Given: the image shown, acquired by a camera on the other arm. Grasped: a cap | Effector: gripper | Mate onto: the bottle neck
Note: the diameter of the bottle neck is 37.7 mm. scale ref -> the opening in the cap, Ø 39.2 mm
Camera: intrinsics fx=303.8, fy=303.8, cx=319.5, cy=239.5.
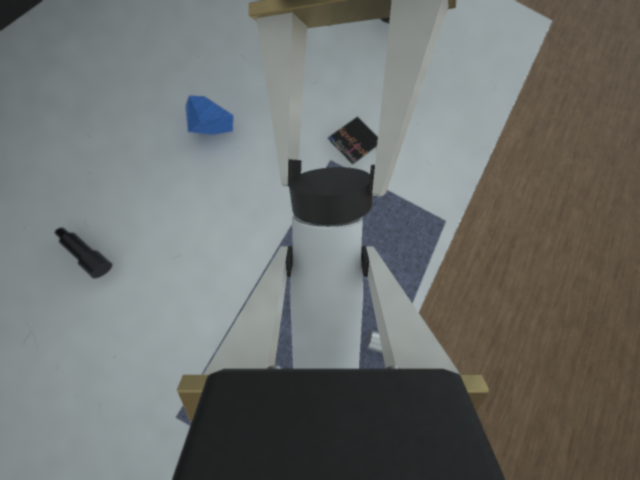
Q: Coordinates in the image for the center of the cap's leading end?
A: [331, 206]
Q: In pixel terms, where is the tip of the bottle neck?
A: [327, 215]
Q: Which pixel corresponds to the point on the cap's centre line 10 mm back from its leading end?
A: [330, 188]
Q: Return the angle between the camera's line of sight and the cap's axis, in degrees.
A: 66°
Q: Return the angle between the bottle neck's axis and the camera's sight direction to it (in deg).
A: 73°
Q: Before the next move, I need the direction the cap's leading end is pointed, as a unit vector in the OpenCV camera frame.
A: [0.08, 0.86, 0.50]
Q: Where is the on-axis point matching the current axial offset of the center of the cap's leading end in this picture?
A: [327, 207]
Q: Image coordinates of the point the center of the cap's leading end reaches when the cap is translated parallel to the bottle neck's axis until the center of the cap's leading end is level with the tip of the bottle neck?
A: [331, 214]
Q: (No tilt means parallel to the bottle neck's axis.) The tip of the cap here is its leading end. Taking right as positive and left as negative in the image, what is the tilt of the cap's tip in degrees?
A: 4°
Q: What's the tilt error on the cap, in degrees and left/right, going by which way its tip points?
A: 4° right
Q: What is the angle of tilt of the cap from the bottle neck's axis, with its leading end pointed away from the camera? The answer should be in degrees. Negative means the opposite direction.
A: 9
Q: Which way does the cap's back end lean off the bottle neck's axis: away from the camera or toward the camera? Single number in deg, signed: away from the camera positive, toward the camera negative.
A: -9
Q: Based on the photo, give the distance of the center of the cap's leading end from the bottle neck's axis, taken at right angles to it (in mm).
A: 3.5 mm
